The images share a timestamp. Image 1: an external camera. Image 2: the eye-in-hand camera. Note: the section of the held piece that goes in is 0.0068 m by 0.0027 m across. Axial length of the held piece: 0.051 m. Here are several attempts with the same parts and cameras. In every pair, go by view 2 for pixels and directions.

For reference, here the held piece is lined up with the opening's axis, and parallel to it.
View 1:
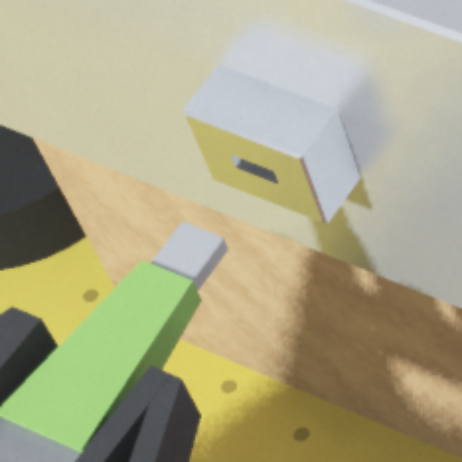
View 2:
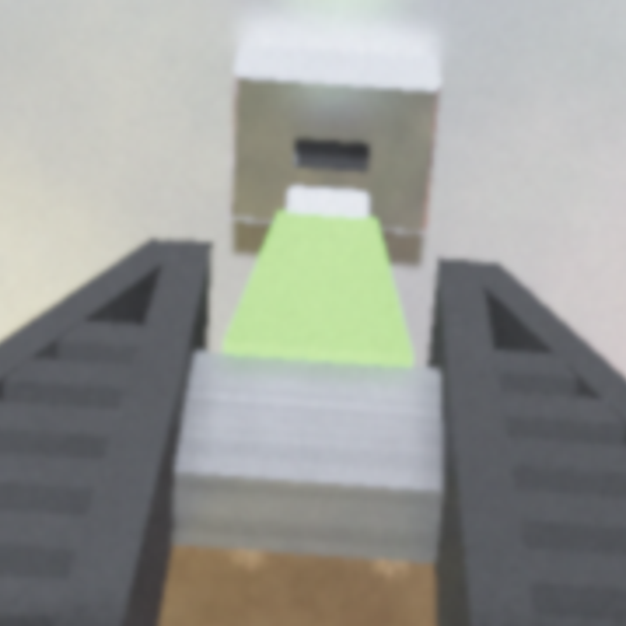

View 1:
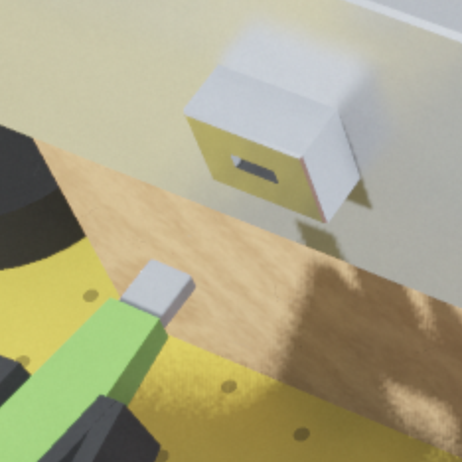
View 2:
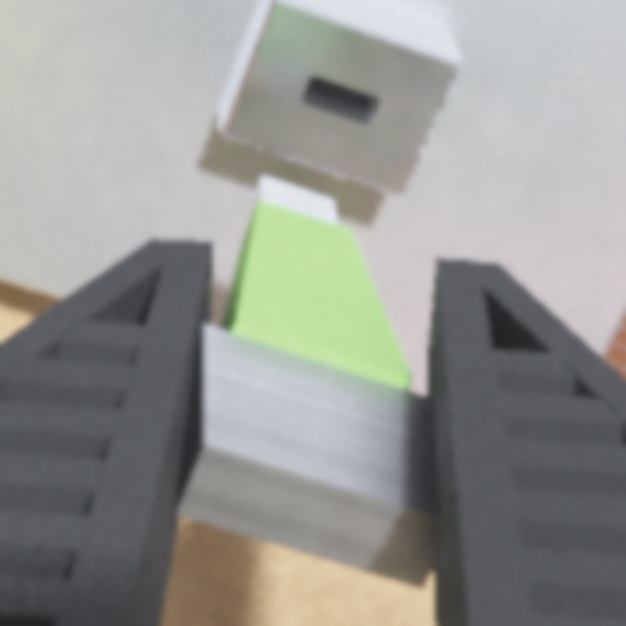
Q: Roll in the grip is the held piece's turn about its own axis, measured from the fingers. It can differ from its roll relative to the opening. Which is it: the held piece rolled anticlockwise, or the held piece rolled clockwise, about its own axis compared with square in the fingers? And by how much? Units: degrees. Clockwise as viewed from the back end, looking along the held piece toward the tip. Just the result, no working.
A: clockwise, 17°

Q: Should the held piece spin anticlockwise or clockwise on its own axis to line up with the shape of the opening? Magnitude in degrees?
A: 0°

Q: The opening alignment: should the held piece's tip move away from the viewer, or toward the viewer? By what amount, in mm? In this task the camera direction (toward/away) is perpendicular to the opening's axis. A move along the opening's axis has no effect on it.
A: toward, 2.5 mm
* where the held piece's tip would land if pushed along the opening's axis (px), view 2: (284, 134)

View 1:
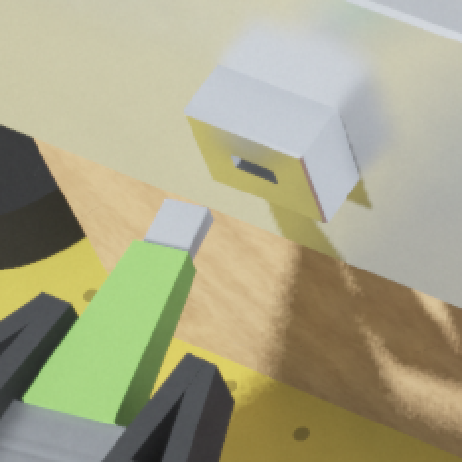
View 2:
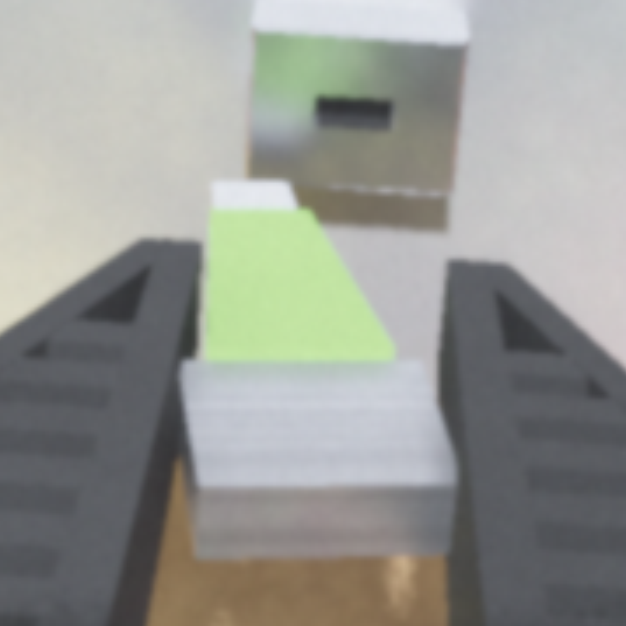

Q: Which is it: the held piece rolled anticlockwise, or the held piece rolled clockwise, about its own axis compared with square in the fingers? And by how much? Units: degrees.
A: 0°

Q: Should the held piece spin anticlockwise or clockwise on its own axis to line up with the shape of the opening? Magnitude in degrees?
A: 0°

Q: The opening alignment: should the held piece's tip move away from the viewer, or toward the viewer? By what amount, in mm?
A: toward, 6.5 mm
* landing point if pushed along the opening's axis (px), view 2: (253, 171)

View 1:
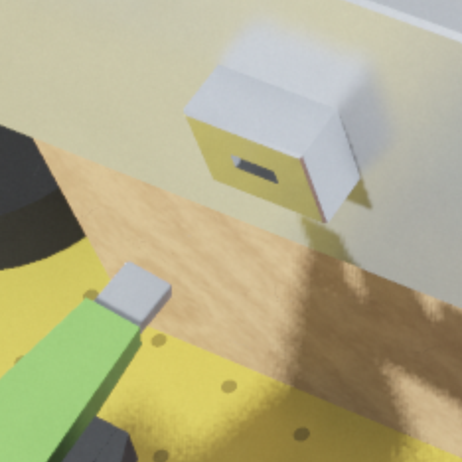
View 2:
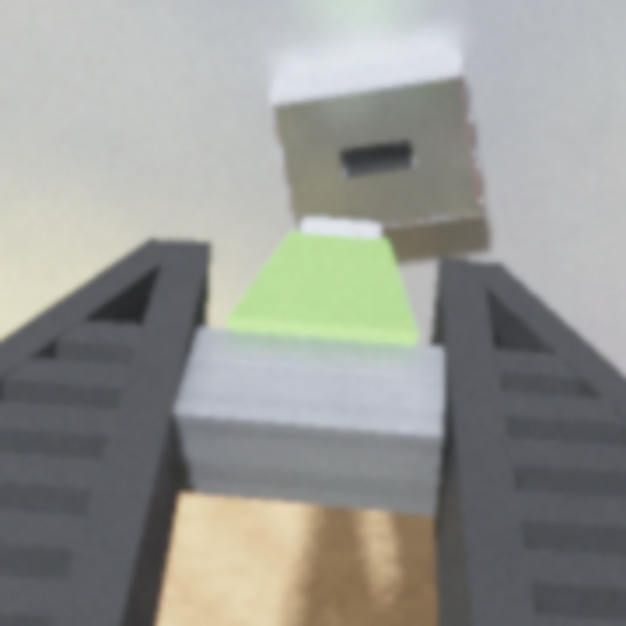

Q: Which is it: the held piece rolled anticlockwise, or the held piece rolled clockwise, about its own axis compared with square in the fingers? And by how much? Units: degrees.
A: 0°

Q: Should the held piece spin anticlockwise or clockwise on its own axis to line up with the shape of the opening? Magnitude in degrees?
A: anticlockwise, 14°

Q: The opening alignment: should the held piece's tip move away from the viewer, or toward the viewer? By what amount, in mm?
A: toward, 0.6 mm
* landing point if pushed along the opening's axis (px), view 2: (348, 163)

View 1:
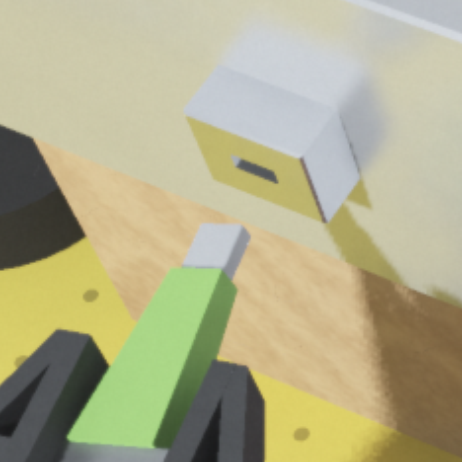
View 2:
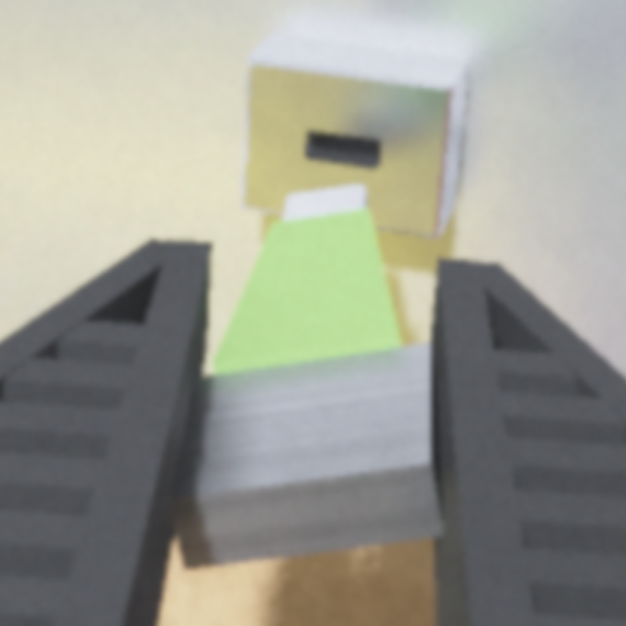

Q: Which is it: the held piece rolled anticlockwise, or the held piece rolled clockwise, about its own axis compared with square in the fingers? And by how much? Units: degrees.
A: anticlockwise, 14°

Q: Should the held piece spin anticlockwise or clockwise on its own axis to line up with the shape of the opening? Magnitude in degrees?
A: clockwise, 14°

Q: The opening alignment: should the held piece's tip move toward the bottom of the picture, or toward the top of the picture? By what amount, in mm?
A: up, 1.8 mm
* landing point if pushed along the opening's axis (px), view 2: (351, 169)
